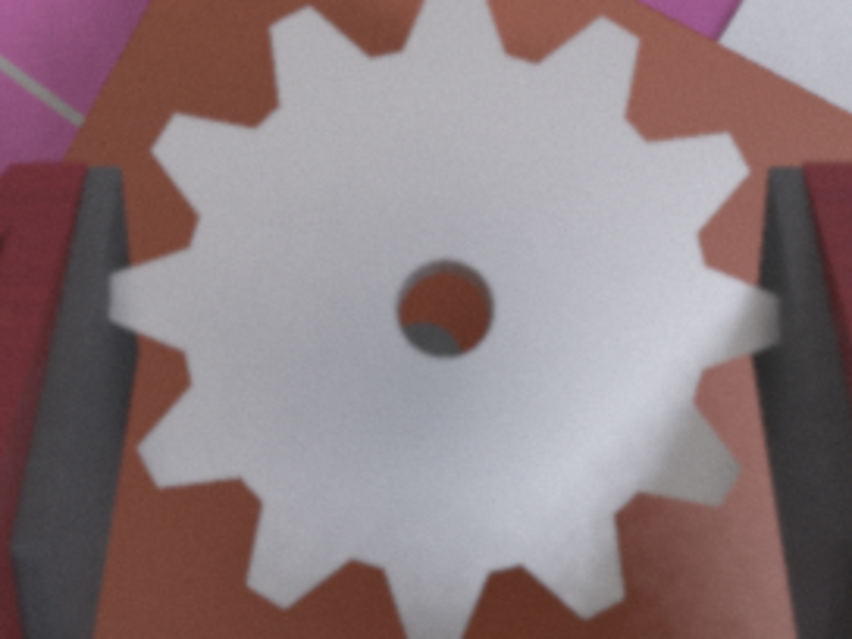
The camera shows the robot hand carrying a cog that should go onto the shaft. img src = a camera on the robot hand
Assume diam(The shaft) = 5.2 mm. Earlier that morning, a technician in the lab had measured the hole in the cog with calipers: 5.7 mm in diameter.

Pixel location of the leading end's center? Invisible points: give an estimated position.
x=444, y=317

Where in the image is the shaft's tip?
x=422, y=362

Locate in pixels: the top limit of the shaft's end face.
x=422, y=322

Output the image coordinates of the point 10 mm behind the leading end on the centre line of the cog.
x=444, y=312

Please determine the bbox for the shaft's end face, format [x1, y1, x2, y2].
[381, 322, 462, 403]

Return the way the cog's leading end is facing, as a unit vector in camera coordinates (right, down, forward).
[0.00, 0.10, 0.99]

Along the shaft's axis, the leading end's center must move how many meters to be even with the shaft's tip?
Can't tell exactly from nearly end-on: about 0.0000 to 0.0050 m. A side view would settle it.

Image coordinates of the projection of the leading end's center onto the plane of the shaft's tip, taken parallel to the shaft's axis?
x=444, y=318

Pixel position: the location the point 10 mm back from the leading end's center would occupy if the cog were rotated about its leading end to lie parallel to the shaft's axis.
x=444, y=312

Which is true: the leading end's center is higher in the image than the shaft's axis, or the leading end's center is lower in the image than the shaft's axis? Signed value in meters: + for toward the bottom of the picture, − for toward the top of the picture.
-0.0029

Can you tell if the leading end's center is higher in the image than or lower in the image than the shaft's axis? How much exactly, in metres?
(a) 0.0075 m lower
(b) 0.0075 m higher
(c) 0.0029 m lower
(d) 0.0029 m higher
d
